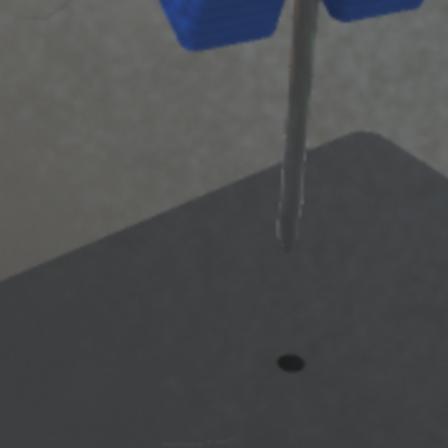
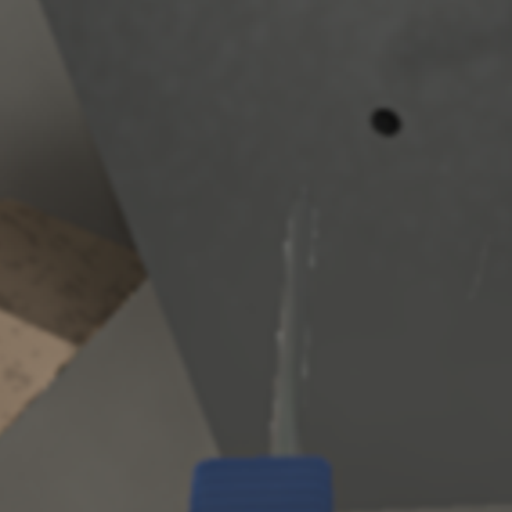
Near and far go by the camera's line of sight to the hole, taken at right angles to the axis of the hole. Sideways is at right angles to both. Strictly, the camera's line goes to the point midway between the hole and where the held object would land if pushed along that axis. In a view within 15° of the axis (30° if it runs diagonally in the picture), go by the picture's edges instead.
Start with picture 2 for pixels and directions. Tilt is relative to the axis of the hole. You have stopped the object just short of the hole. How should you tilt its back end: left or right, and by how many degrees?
Left, 19°
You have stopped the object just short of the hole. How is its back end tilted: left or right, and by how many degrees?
Right, 19°
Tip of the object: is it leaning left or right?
Left.
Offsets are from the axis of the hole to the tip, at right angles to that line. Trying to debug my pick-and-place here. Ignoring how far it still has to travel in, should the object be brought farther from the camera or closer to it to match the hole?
Closer
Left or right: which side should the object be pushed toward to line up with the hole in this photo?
right
